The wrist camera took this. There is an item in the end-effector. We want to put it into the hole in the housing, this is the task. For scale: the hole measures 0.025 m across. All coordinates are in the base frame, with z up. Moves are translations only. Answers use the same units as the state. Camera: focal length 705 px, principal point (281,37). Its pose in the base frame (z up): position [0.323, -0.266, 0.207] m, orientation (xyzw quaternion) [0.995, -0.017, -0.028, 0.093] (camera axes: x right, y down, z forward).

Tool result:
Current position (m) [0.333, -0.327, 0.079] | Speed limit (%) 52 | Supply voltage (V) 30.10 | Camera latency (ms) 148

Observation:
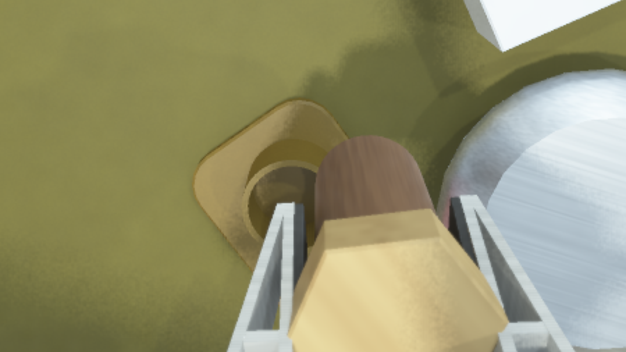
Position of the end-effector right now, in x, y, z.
[0.333, -0.327, 0.079]
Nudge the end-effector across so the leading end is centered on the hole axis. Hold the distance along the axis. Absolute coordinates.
[0.314, -0.346, 0.079]
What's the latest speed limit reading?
52%
